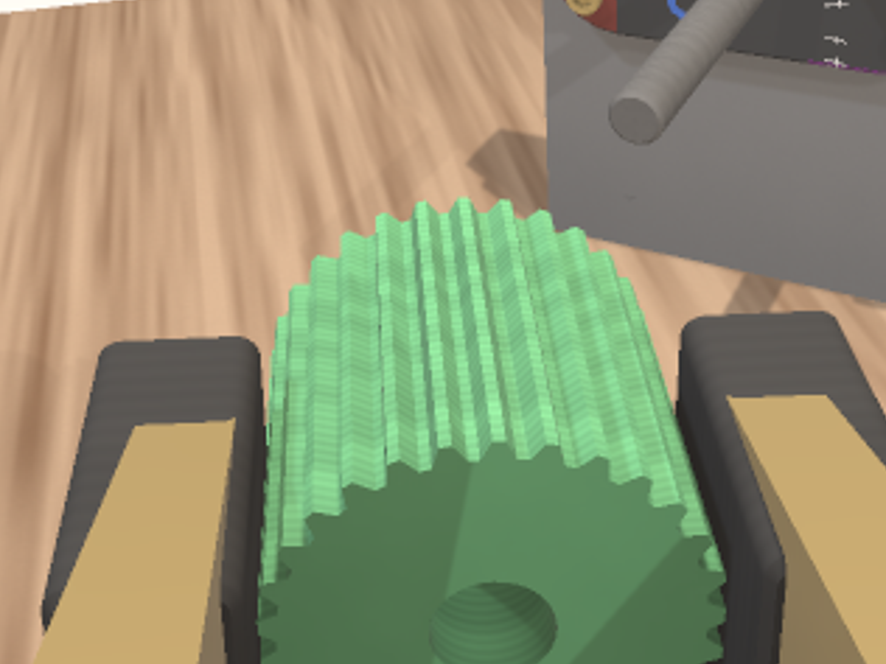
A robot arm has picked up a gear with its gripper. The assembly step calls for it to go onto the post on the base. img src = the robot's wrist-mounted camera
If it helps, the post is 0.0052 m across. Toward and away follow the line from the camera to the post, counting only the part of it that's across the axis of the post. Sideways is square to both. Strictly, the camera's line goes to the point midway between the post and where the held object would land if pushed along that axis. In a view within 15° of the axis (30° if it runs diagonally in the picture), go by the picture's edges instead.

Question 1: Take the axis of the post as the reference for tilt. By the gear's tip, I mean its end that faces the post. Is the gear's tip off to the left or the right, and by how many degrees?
The left, 26°
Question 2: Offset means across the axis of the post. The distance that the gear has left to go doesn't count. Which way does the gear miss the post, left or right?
right
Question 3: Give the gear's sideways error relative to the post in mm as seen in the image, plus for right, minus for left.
+1 mm
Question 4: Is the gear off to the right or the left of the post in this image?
The right
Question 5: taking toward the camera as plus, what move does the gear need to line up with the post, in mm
-4 mm
